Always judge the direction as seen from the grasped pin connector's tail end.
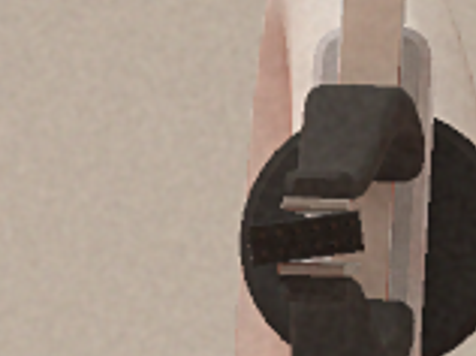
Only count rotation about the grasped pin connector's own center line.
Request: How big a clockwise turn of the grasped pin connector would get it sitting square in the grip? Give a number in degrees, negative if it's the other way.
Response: -10
